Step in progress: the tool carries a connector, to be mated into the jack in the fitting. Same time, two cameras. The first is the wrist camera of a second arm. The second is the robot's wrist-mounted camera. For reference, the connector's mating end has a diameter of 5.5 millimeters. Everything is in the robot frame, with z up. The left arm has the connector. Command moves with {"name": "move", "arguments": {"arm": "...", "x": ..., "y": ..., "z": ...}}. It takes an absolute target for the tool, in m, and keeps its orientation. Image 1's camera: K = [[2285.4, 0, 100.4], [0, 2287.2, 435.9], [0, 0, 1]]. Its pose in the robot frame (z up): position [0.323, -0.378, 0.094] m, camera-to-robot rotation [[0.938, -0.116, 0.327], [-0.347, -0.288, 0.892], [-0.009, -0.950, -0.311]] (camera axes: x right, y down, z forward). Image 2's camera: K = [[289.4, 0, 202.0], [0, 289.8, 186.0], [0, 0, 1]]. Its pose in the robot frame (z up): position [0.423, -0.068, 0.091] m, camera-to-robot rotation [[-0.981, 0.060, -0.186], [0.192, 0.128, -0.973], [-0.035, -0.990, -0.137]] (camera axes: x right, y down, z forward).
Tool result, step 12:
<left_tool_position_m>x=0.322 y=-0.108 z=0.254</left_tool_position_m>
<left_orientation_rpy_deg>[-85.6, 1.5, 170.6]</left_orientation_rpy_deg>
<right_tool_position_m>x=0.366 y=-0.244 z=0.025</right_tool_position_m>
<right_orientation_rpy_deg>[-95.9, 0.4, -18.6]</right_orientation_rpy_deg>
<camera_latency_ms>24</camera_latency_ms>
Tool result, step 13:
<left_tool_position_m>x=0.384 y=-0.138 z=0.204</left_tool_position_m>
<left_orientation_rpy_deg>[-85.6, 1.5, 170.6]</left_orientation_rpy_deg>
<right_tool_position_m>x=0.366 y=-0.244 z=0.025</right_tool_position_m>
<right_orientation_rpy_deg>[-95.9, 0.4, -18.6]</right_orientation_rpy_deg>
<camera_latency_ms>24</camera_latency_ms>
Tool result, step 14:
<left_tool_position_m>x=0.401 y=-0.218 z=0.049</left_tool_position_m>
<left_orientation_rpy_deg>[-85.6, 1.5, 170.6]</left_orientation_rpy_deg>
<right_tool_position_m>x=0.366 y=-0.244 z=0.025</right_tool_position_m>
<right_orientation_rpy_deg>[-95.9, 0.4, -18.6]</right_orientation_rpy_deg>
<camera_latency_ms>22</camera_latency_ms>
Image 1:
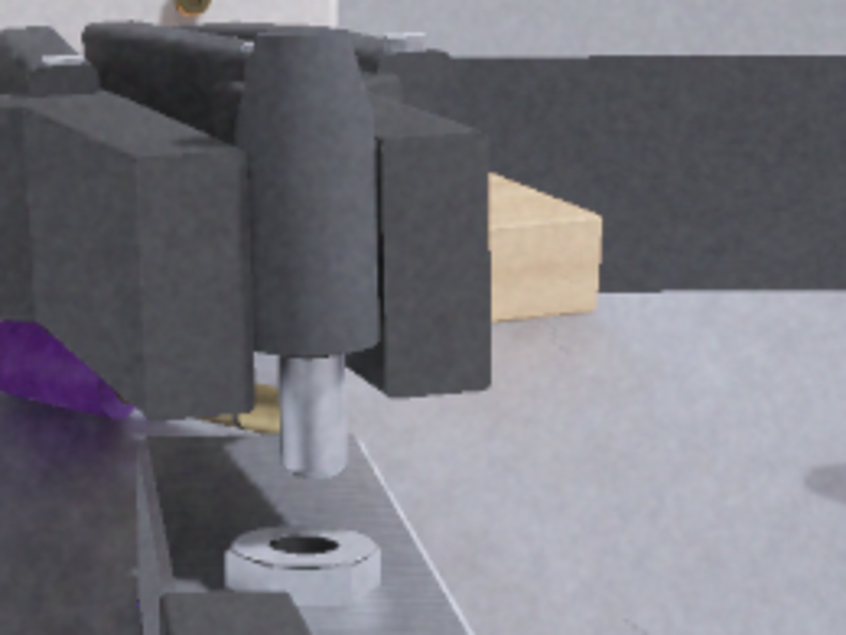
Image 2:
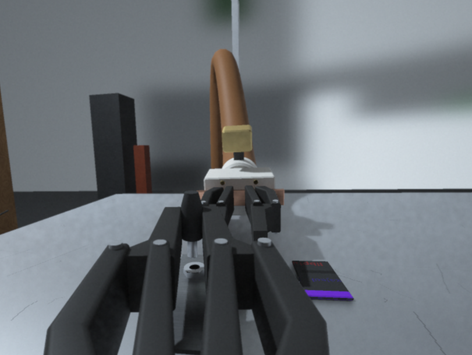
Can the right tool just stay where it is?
{"name": "move", "arguments": {"arm": "right", "x": 0.366, "y": -0.244, "z": 0.025}}
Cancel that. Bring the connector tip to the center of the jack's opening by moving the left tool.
{"name": "move", "arguments": {"arm": "left", "x": 0.400, "y": -0.218, "z": 0.043}}
